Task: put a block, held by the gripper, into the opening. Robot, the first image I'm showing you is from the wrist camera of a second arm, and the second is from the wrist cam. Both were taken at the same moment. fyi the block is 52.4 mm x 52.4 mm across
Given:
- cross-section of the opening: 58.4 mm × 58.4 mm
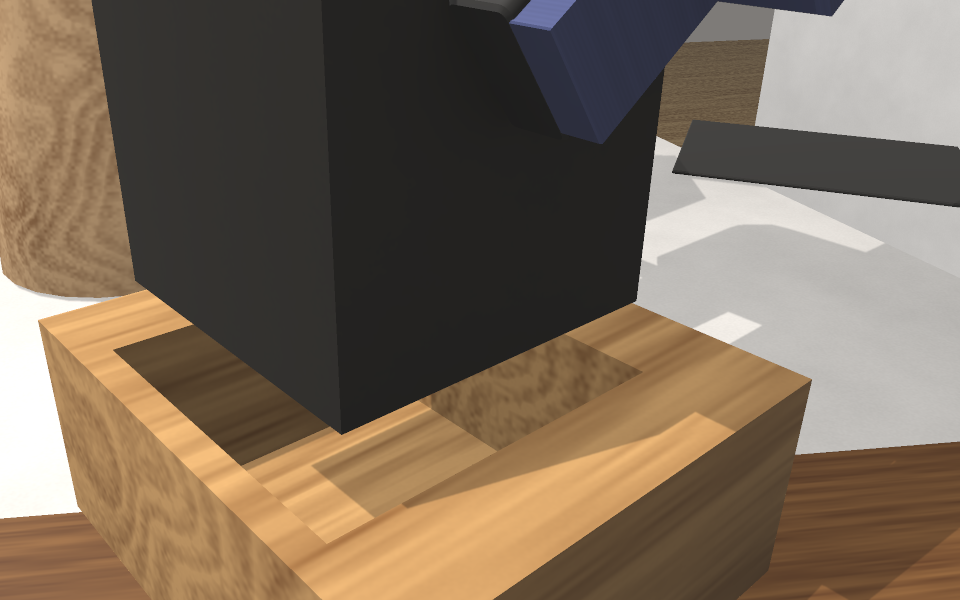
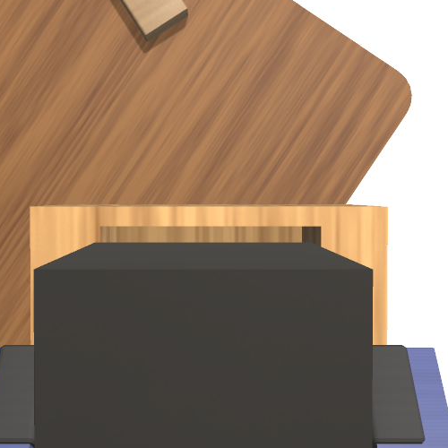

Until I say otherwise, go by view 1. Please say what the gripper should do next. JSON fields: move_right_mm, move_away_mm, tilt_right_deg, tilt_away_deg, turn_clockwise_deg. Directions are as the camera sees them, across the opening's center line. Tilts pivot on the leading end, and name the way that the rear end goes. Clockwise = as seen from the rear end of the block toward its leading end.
{"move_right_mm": -1.4, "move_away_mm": 1.4, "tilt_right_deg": 0, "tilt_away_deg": 0, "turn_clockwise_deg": 0}
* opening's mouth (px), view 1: [376, 360]
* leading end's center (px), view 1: [384, 291]
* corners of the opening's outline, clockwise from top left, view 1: [112, 349], [405, 257], [643, 372], [326, 543]
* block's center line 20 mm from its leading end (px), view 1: [382, 159]
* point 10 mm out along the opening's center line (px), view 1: [375, 303]
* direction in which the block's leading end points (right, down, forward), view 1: [-0.03, 0.90, 0.43]
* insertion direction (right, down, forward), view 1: [-0.03, 0.90, 0.44]
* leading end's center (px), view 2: [202, 349]
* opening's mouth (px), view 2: [210, 336]
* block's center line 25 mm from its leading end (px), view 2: [203, 380]
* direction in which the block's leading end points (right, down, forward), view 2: [0.00, -0.02, 1.00]
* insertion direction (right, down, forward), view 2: [0.00, -0.02, 1.00]
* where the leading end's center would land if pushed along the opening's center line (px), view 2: [202, 337]
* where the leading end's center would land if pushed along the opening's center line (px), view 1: [386, 365]
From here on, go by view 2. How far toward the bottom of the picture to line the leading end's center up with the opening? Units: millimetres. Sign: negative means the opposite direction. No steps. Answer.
-0.3
